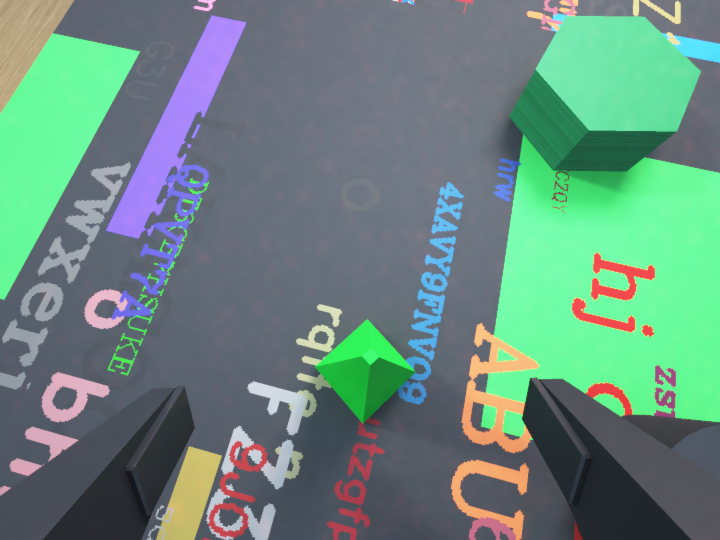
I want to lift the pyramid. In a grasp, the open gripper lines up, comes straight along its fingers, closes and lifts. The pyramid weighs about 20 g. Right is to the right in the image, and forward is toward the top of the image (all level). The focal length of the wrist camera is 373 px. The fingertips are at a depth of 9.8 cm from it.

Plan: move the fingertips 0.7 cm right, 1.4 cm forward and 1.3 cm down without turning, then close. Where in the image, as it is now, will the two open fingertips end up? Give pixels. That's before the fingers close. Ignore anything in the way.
(238, 353) and (523, 347)

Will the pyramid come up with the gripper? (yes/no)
yes

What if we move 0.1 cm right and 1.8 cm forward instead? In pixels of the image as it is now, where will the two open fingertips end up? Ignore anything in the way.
(201, 337) and (518, 329)

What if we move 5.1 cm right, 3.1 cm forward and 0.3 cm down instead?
(382, 295) and (679, 288)

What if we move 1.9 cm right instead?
(261, 408) and (595, 399)

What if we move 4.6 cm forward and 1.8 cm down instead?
(230, 261) and (485, 256)
